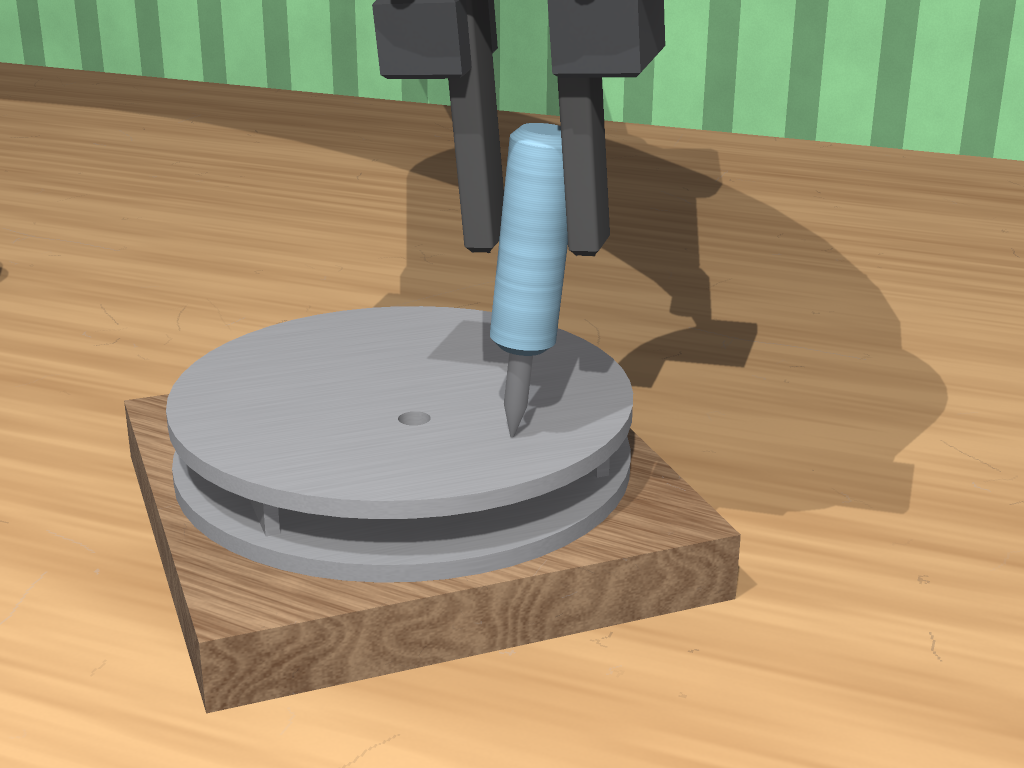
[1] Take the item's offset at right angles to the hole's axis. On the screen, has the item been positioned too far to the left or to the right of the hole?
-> It has been positioned too far to the right.
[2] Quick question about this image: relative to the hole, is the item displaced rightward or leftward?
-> It's displaced rightward.
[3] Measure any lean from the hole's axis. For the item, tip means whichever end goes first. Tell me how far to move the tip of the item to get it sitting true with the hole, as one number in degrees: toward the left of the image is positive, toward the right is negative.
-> -5°
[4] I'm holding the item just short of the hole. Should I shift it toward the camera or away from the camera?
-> I should shift it away from the camera.
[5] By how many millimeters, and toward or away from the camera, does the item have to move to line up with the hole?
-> 10.0 mm away from the camera.
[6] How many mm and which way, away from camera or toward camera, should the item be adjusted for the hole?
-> 10.0 mm away from the camera.
